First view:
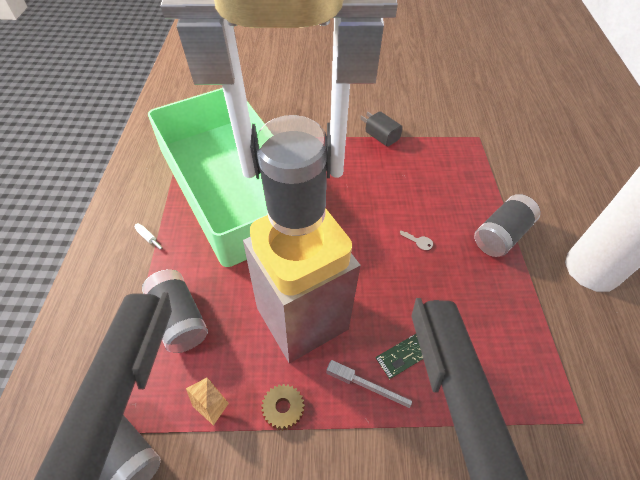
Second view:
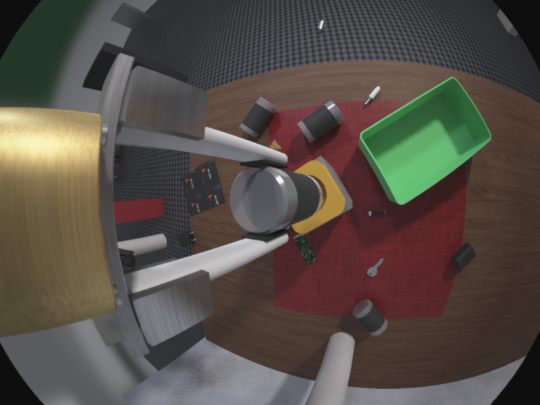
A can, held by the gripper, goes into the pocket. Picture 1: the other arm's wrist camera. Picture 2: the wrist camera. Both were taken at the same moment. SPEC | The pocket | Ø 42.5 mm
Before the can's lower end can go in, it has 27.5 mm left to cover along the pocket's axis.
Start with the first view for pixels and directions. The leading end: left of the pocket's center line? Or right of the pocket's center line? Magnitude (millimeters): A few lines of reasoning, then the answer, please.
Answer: Leading end at [296, 212], pocket at [296, 237]
Gap along the axis ≈ 27.5 mm
Pushed straight in, it lands at [297, 235]
Its miss has a component of 1.3 px right
Scale that way ≈ 1.31 px/mm
Offset = 1.3 / 1.31 = 1.0 mm
=> 1.0 mm right

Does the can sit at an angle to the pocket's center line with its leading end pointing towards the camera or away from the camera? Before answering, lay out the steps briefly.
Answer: If it were straight, the can would be seen about 40° from end-on
It's seen about 34° from end-on
Its rear end leans 40 - 34 = 6° towards the camera, so its leading end points away from the camera
=> Away

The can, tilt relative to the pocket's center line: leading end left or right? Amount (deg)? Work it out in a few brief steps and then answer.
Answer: Leading end at [296, 212]
50 mm back along its center line: [293, 167]
If it were straight, that would be at [295, 161]
The difference has a component of 2.1 px left
At about 1.63 px/mm, that's 2.1 / 1.63 = 1.3 mm
Its rear end leans asin(1.3 / 50) = 1° that way, so its leading end points right
=> 1° right

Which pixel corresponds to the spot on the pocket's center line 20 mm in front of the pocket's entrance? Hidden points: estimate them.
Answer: [295, 221]

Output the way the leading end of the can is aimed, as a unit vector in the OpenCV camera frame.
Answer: [0.00, 0.51, 0.86]

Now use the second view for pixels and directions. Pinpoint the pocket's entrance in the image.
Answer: [306, 194]

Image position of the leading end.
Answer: [301, 196]

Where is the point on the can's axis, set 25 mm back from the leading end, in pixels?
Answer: [290, 197]

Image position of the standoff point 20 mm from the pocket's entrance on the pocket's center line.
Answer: [301, 195]

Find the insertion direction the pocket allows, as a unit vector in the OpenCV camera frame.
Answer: [0.43, -0.07, 0.90]

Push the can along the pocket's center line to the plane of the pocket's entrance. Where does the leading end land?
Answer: [308, 195]
